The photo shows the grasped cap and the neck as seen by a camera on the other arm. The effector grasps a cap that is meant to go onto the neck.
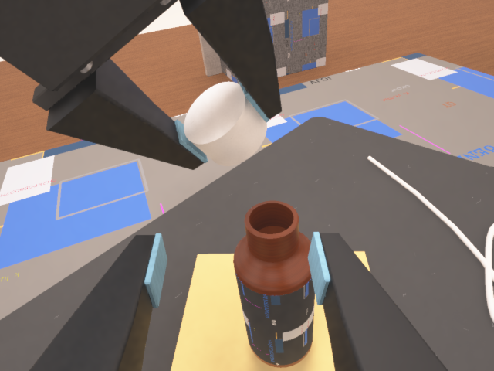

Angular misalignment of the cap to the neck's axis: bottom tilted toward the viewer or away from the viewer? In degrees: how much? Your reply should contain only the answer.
20° away

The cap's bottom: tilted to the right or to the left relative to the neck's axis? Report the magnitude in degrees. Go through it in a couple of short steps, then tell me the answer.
Bottom at (237,136)
20 mm back along its center line: (213,112)
If it were straight, that would be at (231,98)
The difference has a component of 18.9 px to the left
At about 2.2 px/mm, that's 18.9 / 2.2 = 8.6 mm
Its back end leans asin(8.6 / 20) = 25° that way, so its bottom points to the right
=> 25° right

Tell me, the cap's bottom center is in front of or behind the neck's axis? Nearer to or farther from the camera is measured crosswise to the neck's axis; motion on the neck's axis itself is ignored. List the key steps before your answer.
Bottom at (237,136), neck at (271,217)
Gap along the axis ≈ 39.6 mm
Pushed straight on, it lands at (245,197)
Its miss has a component of 22.6 px away from the viewer
Scale that way ≈ 1.23 px/mm
Offset = 22.6 / 1.23 = 18.4 mm
=> behind

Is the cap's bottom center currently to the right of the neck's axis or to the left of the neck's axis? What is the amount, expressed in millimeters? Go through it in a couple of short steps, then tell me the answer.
Bottom at (237,136), neck at (271,217)
Gap along the axis ≈ 39.6 mm
Pushed straight on, it lands at (245,197)
Its miss has a component of 23.6 px to the left
Scale that way ≈ 1.83 px/mm
Offset = 23.6 / 1.83 = 12.9 mm
=> 12.9 mm left

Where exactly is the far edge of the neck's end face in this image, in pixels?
(268,200)

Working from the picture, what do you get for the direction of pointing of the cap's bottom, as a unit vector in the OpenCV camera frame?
[0.50, 0.43, 0.75]

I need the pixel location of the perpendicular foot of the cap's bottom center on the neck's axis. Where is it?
(266,153)
